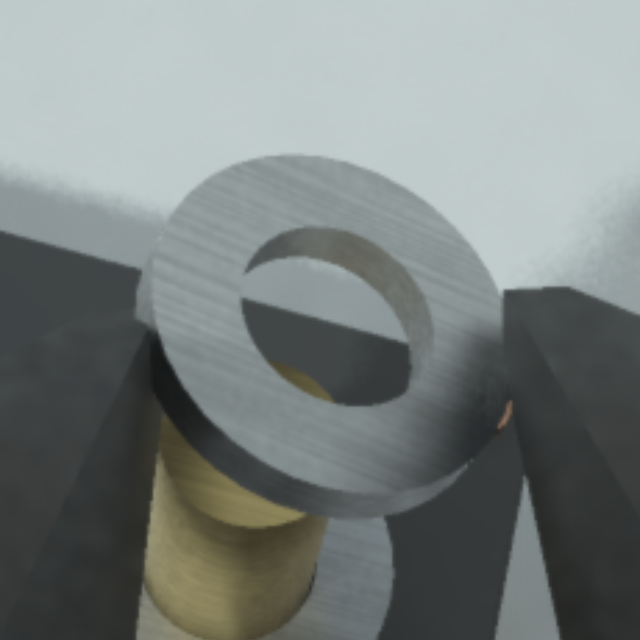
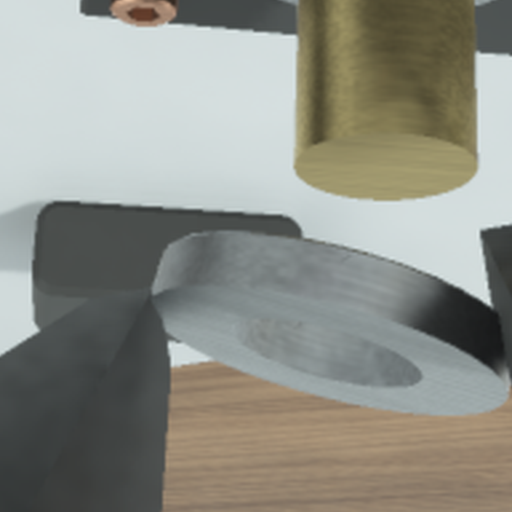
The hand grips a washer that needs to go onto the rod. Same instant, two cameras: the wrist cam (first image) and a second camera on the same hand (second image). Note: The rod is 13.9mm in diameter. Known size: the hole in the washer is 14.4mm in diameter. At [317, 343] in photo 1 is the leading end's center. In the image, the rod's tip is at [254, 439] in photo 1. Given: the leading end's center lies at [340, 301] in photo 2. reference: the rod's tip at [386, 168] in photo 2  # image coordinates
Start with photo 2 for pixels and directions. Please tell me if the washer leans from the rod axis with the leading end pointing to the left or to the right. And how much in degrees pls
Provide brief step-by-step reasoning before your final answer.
Leading end at [340, 301]
10 mm back along its center line: [306, 433]
If it were straight, that would be at [338, 437]
The difference has a component of 32.0 px to the left
At about 13.97 px/mm, that's 32.0 / 13.97 = 2.3 mm
Its back end leans asin(2.3 / 10) = 13° that way, so its leading end points to the right
=> Right, 13 degrees
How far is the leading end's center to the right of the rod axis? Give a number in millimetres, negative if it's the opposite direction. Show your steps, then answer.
Leading end at [340, 301], rod at [386, 168]
Gap along the axis ≈ 9.4 mm
Pushed straight on, it lands at [341, 181]
Its miss has a component of 44.1 px to the left
Scale that way ≈ 13.22 px/mm
Offset = 44.1 / 13.22 = 3.3 mm
=> -3.3
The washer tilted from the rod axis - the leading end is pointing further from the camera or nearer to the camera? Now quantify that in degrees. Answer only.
Nearer, 1 degree
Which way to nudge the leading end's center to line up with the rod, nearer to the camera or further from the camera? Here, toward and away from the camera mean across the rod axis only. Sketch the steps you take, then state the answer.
Photo 2: leading end at [340, 301], rod at [386, 168]
Photo 1: leading end at [317, 343], rod at [254, 439]
Let g be the gap along the axis, d the offset away from photo 2's camera, and s the offset to the right in photo 2
s ≈ -3.3 mm
In photo 2 it looks 9.7 mm out along the axis: 0.93 g + 0.36 d = 9.7
In photo 1 it looks 7.4 mm out along the axis: 0.5 g + 0.86 d - 0.11 s = 7.4
Solving: g = 9.4 mm, d = 2.7 mm
=> Nearer
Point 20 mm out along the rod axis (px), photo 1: [287, 288]
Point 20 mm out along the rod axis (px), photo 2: [385, 436]
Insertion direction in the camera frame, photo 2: [0.00, -0.90, 0.45]
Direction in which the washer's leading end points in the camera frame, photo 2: [0.23, -0.87, 0.42]
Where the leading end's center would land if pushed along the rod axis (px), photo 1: [301, 411]
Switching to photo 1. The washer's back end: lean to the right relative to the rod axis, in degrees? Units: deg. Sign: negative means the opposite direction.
13
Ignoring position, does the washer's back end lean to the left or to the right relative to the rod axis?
Right
